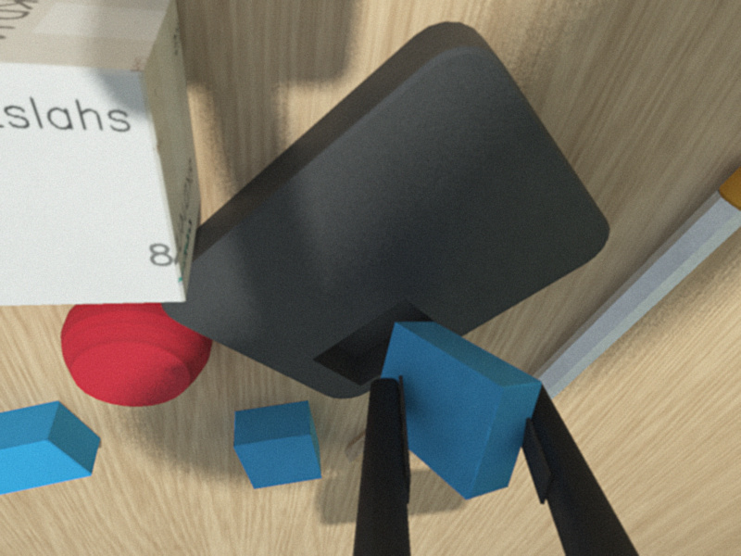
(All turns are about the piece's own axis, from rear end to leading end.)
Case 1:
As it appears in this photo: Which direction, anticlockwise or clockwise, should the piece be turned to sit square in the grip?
anticlockwise
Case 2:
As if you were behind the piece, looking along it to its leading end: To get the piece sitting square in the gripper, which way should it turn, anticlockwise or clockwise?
anticlockwise
